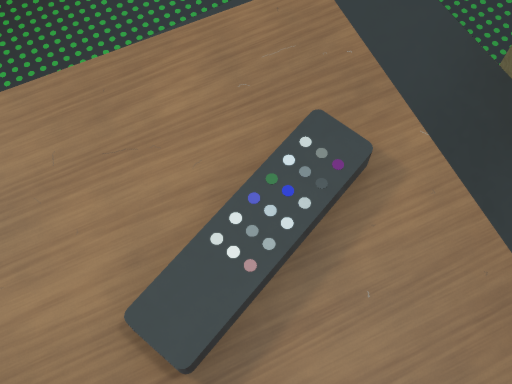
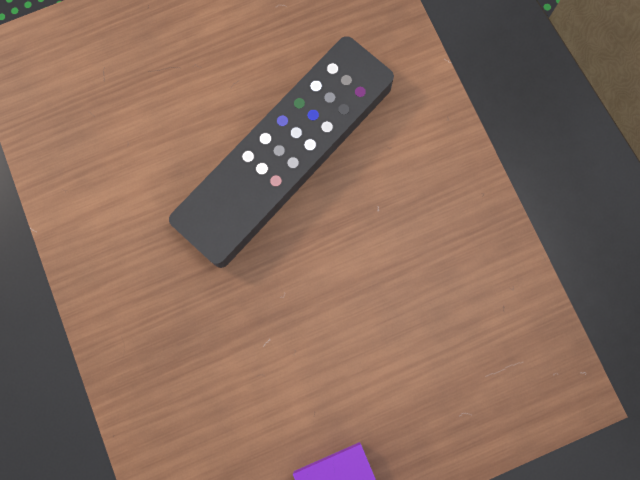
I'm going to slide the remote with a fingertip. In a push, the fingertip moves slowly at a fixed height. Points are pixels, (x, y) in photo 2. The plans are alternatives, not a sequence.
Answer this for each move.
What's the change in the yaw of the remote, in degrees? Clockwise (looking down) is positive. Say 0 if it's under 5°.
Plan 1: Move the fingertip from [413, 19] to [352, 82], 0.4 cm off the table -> 0
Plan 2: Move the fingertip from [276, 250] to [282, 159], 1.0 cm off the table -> 14
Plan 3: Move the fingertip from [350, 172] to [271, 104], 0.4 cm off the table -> -40
